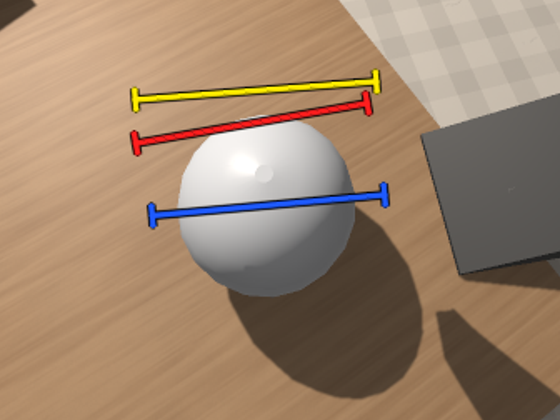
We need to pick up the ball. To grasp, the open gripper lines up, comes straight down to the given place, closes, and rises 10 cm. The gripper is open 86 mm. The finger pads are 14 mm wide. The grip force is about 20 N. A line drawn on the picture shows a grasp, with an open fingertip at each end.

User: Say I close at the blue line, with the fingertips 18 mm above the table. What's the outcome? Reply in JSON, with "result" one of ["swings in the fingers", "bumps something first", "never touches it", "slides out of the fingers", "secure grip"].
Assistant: {"result": "secure grip"}
